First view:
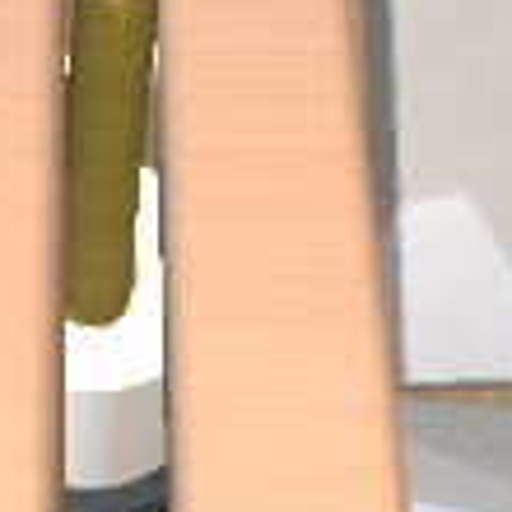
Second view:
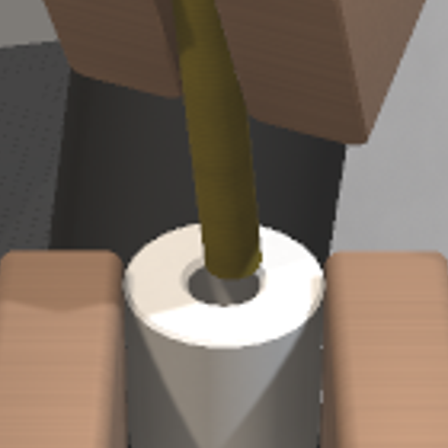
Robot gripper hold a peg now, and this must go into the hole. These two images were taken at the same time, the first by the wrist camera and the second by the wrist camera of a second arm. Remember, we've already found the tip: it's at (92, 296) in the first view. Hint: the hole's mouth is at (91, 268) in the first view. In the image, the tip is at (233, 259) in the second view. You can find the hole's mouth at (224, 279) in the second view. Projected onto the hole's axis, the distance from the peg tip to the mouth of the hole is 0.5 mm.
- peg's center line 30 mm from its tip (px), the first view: (113, 29)
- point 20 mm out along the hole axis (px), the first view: (93, 132)
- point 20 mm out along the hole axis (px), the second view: (224, 86)
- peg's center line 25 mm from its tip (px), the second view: (207, 34)
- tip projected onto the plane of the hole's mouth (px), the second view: (233, 264)
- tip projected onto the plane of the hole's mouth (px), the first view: (92, 299)
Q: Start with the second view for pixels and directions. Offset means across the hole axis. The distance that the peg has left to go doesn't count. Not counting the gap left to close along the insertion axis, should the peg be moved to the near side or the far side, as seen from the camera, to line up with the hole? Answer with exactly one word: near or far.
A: near
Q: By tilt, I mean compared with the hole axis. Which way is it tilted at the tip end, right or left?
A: right
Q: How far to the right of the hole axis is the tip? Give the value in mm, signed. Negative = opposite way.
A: +0.8
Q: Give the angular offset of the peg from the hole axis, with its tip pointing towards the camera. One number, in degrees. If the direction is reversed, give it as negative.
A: -6
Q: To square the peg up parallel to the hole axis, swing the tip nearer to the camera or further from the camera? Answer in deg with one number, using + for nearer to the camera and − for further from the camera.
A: +6
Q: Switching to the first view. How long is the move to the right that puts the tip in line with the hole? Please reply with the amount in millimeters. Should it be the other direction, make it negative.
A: -0.1
